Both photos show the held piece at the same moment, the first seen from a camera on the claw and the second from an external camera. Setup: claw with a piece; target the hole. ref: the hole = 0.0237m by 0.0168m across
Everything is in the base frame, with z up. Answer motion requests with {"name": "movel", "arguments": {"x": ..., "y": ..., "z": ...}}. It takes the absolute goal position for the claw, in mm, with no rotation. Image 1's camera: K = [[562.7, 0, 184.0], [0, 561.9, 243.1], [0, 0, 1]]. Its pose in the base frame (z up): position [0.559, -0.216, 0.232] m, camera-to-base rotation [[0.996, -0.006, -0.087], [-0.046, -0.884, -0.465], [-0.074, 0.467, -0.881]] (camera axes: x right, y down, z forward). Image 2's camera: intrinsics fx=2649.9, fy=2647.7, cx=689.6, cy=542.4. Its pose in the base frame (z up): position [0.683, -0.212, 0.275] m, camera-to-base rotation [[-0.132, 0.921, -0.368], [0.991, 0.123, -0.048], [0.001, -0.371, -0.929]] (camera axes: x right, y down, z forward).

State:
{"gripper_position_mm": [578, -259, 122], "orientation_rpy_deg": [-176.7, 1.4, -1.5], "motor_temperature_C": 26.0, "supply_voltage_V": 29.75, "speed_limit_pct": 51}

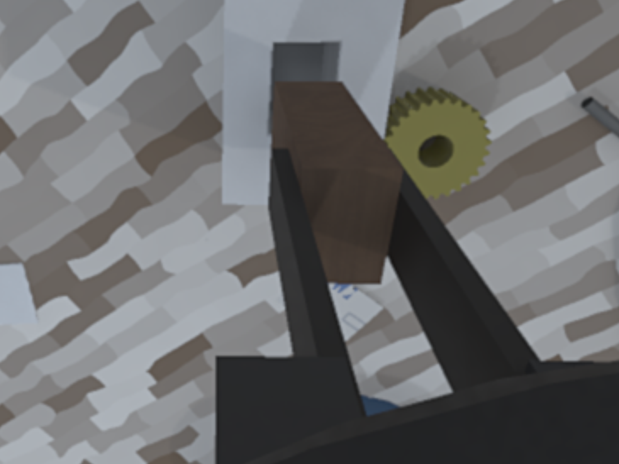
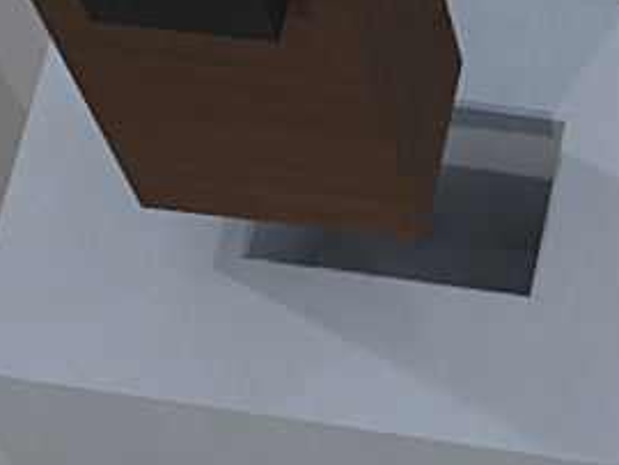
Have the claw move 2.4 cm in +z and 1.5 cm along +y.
{"name": "movel", "arguments": {"x": 578, "y": -244, "z": 146}}
